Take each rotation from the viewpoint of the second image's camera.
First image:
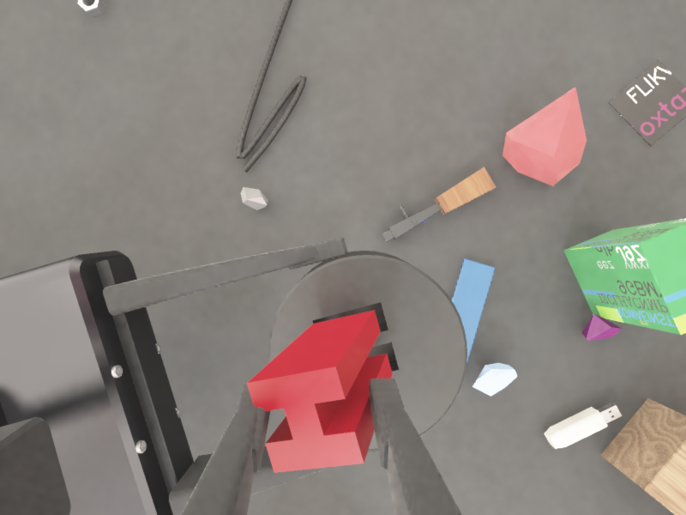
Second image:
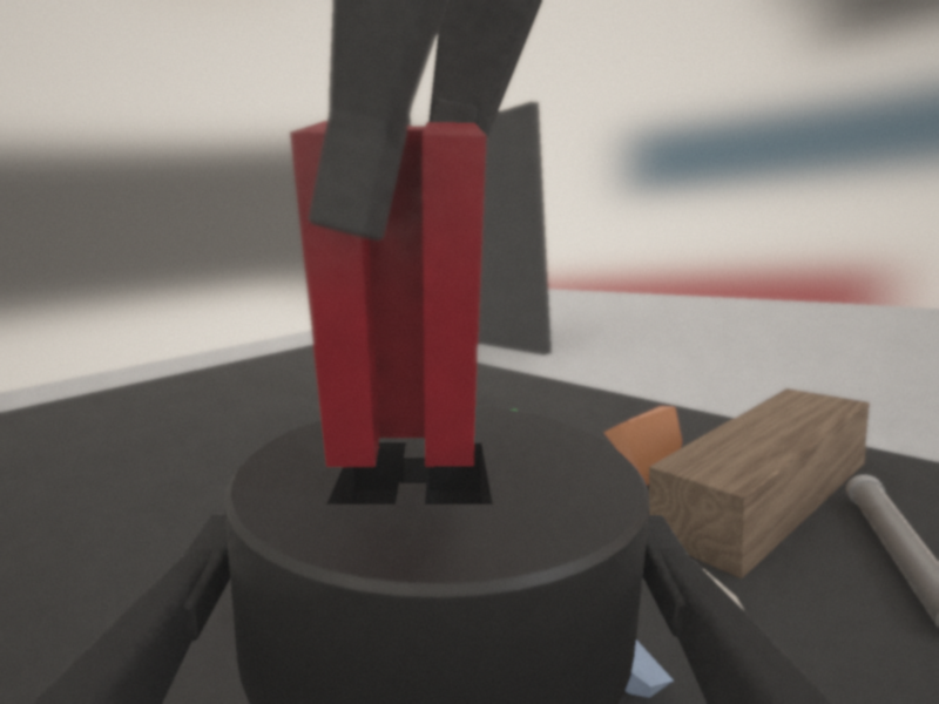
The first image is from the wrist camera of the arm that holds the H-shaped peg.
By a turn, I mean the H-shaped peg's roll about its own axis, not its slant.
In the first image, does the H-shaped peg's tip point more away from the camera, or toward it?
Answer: away

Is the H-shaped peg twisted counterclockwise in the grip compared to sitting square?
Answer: yes
